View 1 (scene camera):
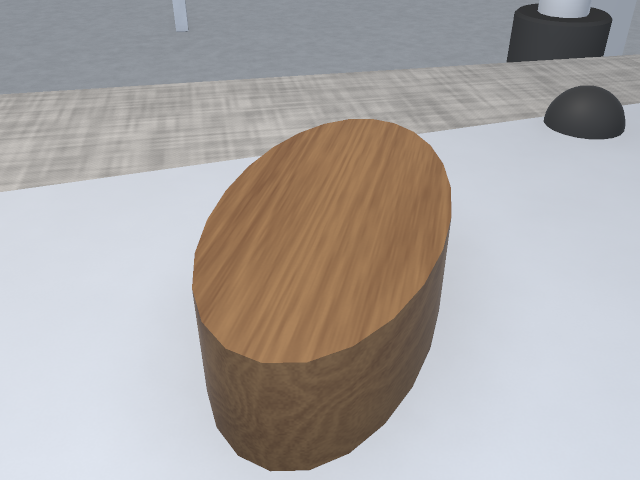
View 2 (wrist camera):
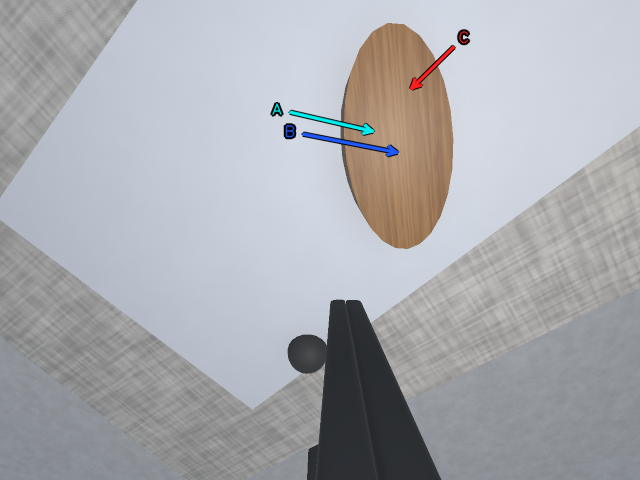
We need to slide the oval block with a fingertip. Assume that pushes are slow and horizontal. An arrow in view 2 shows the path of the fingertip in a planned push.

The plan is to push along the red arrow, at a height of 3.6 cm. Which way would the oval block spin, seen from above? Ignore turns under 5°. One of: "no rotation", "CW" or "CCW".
CCW
